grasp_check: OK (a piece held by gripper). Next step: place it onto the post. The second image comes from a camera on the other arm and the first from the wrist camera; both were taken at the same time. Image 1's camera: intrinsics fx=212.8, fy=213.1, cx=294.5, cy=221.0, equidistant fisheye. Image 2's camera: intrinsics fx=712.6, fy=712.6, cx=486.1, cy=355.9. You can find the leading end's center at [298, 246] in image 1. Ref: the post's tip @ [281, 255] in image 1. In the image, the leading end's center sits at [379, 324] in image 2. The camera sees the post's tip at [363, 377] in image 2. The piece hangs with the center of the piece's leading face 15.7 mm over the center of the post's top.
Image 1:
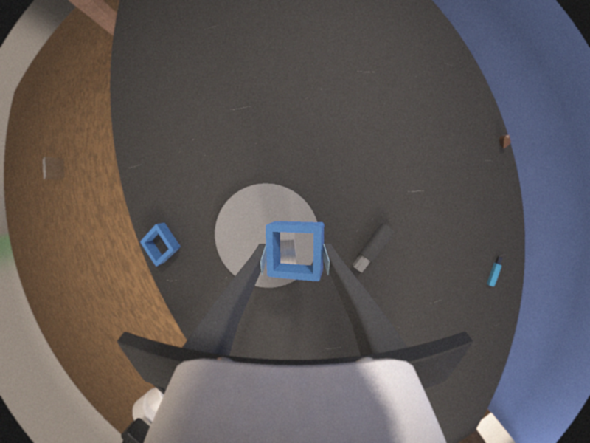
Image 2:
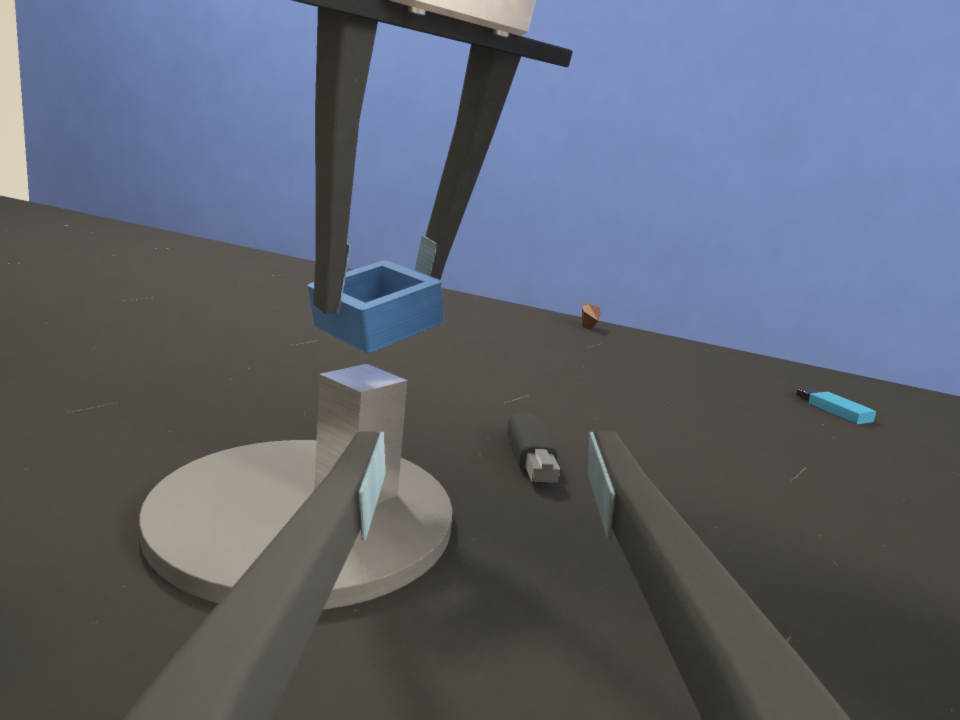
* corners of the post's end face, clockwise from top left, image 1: [265, 243], [293, 239], [297, 266], [269, 269]
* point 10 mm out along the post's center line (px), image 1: [280, 258]
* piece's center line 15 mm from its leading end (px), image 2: [374, 286]
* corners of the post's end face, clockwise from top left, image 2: [319, 373], [366, 363], [407, 380], [361, 392]
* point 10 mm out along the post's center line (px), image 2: [365, 350]
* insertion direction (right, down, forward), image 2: [-0.11, 0.95, 0.29]
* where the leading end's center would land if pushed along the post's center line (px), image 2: [376, 364]
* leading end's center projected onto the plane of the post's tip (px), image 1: [297, 242]
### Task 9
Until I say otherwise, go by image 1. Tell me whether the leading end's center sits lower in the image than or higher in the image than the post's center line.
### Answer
higher
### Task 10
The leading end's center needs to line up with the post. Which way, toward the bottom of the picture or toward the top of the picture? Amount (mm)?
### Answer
down, 10.4 mm
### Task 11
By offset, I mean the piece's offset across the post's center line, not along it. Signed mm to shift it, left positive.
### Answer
12.9 mm
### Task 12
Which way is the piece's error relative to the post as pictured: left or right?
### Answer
Right
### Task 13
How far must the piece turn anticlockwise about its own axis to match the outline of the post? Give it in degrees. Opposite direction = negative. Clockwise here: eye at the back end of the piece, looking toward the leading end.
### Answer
+7
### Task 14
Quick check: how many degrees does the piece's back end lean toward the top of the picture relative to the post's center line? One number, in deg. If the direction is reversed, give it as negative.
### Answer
-2
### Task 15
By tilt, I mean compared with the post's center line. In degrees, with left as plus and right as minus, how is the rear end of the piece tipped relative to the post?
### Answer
+13°
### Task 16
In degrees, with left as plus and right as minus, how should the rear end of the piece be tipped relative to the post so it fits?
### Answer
-13°
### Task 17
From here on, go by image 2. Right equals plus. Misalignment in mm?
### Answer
4.2 mm
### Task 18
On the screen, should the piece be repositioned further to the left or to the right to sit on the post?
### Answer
It should be repositioned further to the left.
